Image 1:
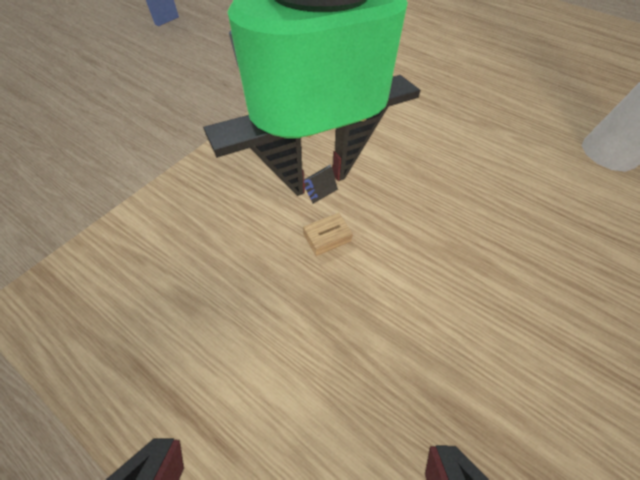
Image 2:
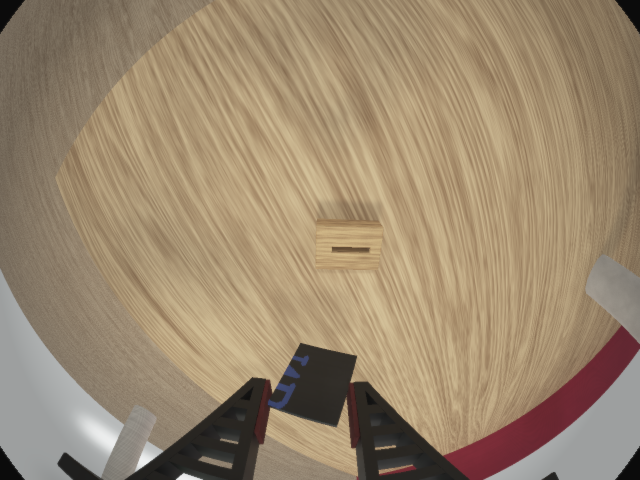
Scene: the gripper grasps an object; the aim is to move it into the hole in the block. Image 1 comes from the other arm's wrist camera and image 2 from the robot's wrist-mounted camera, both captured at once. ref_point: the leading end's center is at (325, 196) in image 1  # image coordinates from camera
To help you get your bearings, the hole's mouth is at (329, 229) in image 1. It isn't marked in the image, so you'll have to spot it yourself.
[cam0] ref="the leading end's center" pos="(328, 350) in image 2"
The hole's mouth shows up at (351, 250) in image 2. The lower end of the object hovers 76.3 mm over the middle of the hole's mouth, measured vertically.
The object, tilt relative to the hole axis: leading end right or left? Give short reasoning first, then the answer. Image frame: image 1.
Leading end at (325, 196)
30 mm back along its center line: (316, 174)
If it were straight, that would be at (327, 169)
The difference has a component of 9.8 px left
At about 1.38 px/mm, that's 9.8 / 1.38 = 7.1 mm
Its tail end leans asin(7.1 / 30) = 14° that way, so its leading end points right
=> Right
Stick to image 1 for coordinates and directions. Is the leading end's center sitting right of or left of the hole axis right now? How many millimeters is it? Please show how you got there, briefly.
Leading end at (325, 196), hole at (329, 229)
Gap along the axis ≈ 76.3 mm
Pushed straight in, it lands at (320, 243)
Its miss has a component of 7.1 px left
Scale that way ≈ 0.95 px/mm
Offset = 7.1 / 0.95 = 7.5 mm
=> Left, 7.5 mm
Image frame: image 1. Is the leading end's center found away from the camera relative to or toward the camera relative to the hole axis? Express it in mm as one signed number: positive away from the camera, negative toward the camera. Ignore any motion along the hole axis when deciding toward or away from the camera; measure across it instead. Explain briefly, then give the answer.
Image 1: leading end at (325, 196), hole at (329, 229)
Image 2: leading end at (328, 350), hole at (351, 250)
Let g be the gap along the axis, d the offset away from image 1's camera, and s the offset to the right in image 1
s ≈ -7.4 mm
In image 1 it looks 26.6 mm out along the axis: 0.55 g + 0.83 d + 0.02 s = 26.6
In image 2 it looks 37.6 mm out along the axis: 0.42 g - 0.57 d + 0.71 s = 37.6
Solving: g = 76.7 mm, d = -18.6 mm
=> -18.6
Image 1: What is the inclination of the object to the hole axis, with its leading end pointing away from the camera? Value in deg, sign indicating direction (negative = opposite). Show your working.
Leading end at (325, 196)
30 mm back along its center line: (316, 174)
If it were straight, that would be at (327, 169)
The difference has a component of 5.1 px toward the camera
At about 1.01 px/mm, that's 5.1 / 1.01 = 5.0 mm
Its tail end leans asin(5.0 / 30) = 10° that way, so its leading end points away from the camera
=> 10
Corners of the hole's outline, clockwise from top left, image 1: (318, 232), (339, 224), (340, 226), (319, 235)
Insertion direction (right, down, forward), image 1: [-0.04, 0.52, 0.85]
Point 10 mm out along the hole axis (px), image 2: (352, 256)
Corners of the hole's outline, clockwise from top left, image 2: (332, 247), (370, 248), (369, 252), (331, 251)
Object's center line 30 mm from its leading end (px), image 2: (302, 412)
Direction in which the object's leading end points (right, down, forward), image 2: [0.30, -0.36, 0.89]
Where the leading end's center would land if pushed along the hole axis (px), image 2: (325, 264)
